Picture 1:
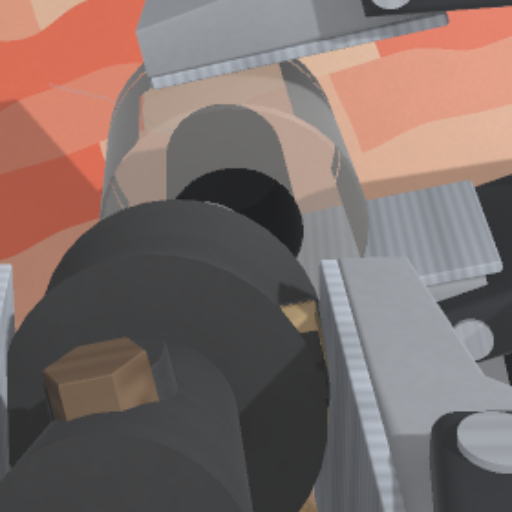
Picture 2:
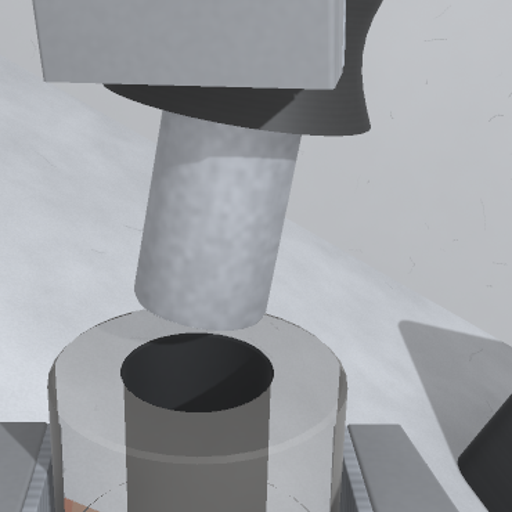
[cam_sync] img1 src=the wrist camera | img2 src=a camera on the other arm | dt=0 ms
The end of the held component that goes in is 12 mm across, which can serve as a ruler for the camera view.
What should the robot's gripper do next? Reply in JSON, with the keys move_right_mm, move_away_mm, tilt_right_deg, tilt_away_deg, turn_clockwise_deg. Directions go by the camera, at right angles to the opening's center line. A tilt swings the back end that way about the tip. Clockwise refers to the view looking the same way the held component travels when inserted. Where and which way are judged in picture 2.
{"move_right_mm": -0.2, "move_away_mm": -3.2, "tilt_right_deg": -9, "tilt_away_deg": -5, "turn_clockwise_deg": 0}
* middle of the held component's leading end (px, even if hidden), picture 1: (203, 262)
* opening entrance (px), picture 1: (234, 232)
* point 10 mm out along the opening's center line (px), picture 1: (240, 282)
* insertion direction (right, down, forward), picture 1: [-0.01, -0.24, 0.97]
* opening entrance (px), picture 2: (197, 369)
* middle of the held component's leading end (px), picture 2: (199, 303)
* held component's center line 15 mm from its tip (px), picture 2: (228, 142)
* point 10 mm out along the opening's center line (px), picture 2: (197, 266)
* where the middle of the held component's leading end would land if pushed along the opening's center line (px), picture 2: (198, 351)
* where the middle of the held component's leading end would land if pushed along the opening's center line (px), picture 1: (201, 239)

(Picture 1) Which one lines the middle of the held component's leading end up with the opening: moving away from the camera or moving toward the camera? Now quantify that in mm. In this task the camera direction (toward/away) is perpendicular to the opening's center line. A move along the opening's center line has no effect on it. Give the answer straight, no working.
0 mm
